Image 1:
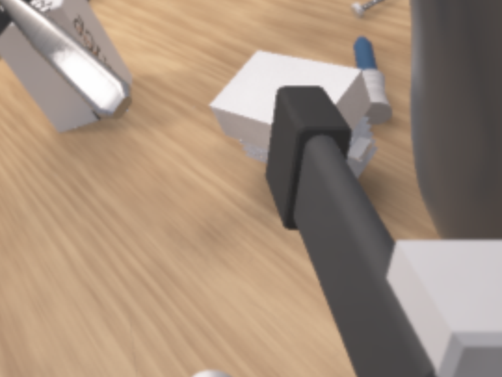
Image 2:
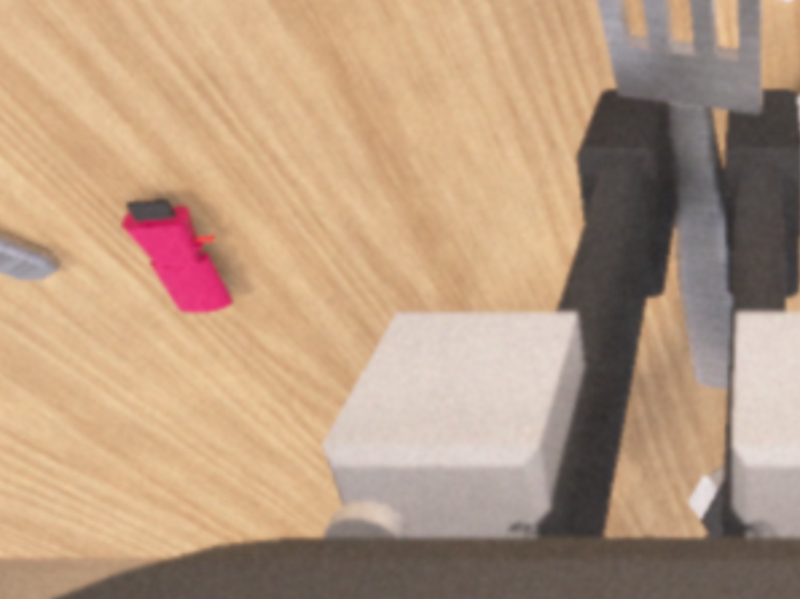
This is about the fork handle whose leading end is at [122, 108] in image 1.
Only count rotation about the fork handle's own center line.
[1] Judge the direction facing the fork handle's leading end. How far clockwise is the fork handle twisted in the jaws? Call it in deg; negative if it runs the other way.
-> -10
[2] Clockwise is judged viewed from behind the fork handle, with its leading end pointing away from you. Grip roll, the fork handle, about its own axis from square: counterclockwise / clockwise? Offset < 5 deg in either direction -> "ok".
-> clockwise
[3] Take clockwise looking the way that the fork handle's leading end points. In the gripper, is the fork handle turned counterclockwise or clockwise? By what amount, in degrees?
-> clockwise, 10 deg
